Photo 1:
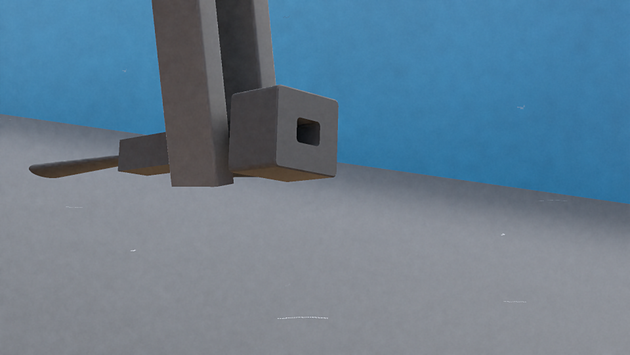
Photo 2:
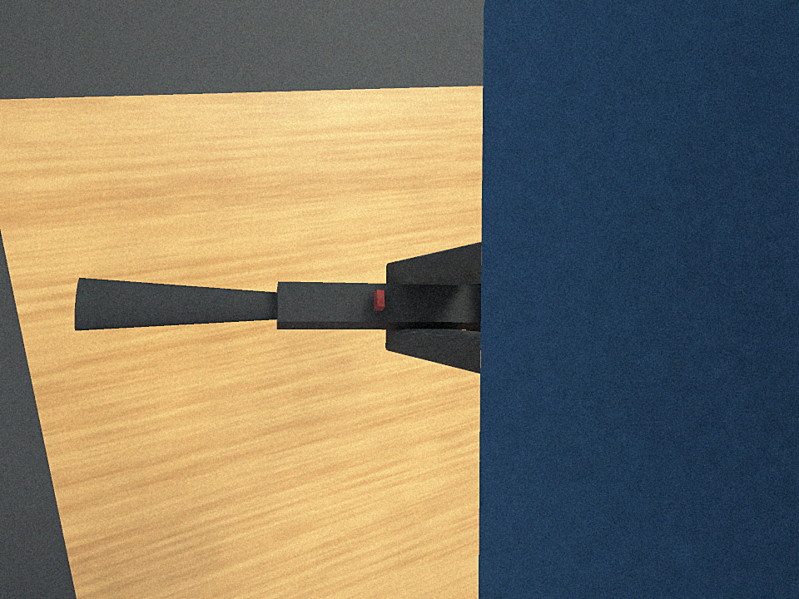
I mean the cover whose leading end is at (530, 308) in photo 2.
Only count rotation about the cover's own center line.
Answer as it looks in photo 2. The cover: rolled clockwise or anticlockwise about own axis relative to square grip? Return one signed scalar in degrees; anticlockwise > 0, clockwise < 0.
15
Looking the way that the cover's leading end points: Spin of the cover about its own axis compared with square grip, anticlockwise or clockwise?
anticlockwise
